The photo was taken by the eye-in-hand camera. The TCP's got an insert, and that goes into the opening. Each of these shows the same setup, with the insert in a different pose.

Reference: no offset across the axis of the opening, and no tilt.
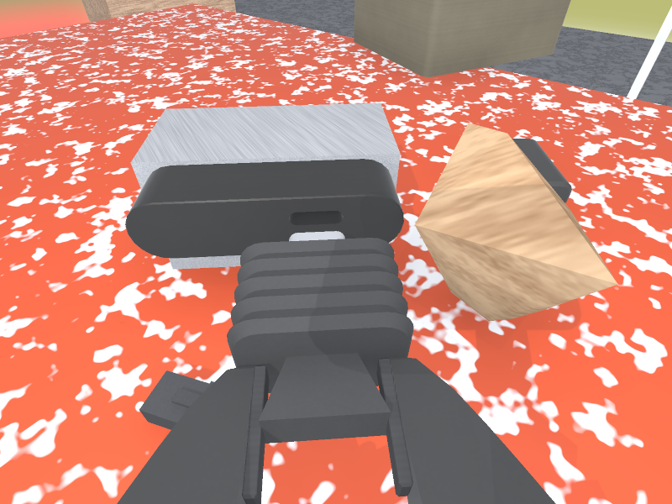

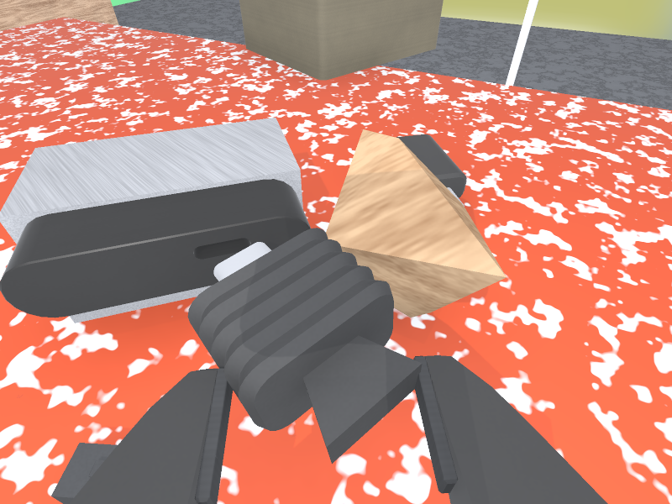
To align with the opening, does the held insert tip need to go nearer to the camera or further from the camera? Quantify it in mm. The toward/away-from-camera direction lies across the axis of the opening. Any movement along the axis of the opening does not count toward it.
Further, 4.2 mm
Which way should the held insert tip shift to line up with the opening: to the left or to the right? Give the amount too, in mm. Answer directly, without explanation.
Left, 4.2 mm

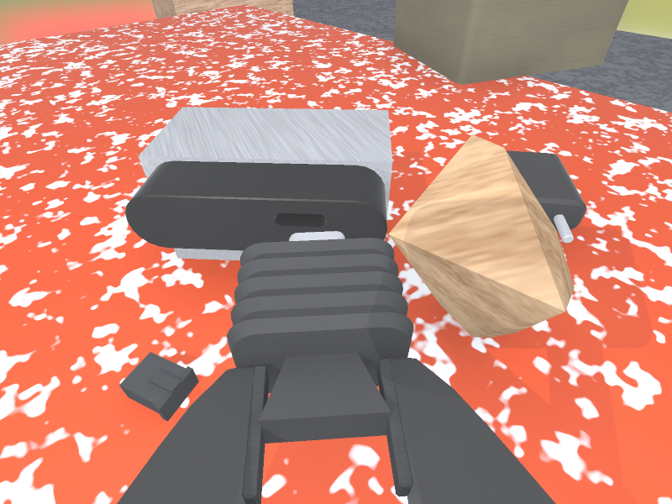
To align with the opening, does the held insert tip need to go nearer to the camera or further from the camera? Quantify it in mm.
Further, 3.9 mm
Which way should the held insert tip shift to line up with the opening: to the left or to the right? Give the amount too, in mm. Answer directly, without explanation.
Left, 6.1 mm

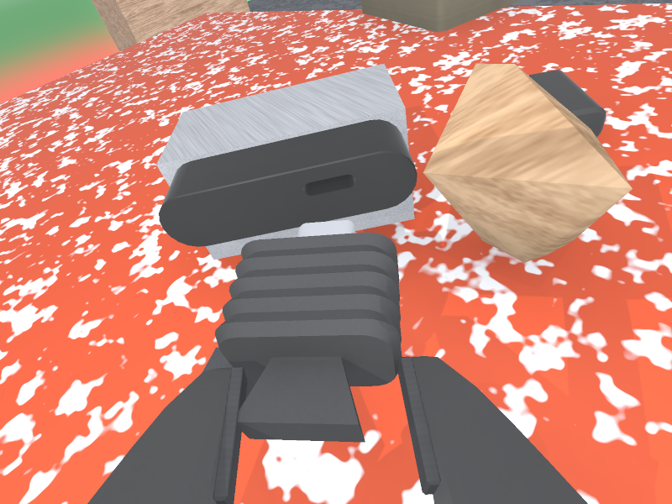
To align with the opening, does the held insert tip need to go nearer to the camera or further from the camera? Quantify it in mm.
Nearer, 0.9 mm
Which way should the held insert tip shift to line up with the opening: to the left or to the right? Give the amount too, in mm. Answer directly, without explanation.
Right, 1.9 mm
